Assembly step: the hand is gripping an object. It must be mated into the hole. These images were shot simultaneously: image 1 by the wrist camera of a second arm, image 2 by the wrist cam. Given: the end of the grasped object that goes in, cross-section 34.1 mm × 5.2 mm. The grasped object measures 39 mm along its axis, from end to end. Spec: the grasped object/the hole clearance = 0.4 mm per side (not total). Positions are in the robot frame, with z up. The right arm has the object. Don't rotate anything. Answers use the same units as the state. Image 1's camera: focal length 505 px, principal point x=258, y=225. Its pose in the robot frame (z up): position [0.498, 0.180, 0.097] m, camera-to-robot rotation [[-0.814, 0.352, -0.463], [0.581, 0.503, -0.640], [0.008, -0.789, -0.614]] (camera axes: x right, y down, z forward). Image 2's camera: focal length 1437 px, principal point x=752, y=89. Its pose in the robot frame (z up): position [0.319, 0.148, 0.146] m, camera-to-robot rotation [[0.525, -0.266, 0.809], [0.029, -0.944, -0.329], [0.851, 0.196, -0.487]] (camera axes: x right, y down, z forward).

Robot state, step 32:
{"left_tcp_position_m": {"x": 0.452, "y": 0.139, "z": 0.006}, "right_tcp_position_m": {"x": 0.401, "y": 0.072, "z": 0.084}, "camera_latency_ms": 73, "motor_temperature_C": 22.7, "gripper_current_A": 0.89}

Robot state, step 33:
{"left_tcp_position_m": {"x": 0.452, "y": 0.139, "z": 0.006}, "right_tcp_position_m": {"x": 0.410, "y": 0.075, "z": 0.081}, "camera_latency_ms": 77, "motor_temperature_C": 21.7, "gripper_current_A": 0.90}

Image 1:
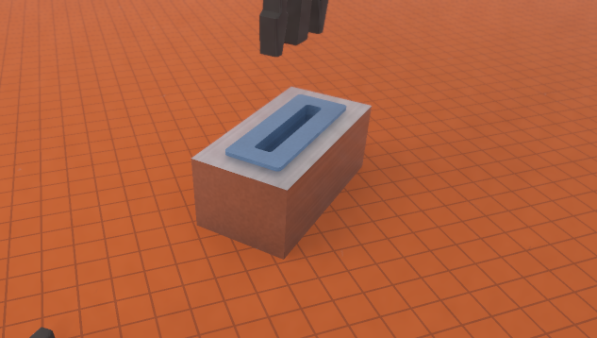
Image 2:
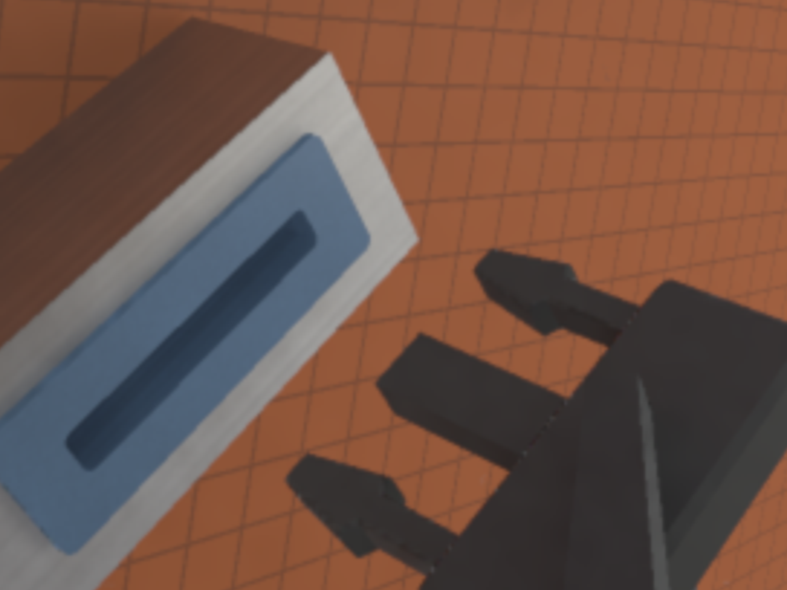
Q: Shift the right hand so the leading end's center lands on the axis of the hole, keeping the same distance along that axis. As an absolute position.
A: {"x": 0.407, "y": 0.072, "z": 0.081}
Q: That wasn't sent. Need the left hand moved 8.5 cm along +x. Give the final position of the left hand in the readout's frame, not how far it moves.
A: {"x": 0.537, "y": 0.139, "z": 0.006}
